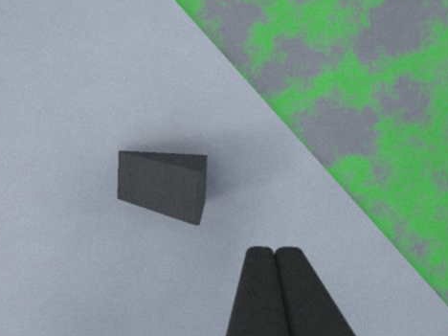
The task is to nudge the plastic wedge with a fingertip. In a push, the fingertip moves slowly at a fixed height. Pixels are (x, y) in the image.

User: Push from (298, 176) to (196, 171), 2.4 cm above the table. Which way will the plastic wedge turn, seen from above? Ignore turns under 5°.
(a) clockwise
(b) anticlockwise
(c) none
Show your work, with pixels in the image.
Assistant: In the image, it goes mostly left.
The center of mass is at (171, 183). Projected to the push's height, it's at (167, 190).
The push's line passes above the center of mass.
Pushing left, above the center of mass, turns it counterclockwise.
Answer: b
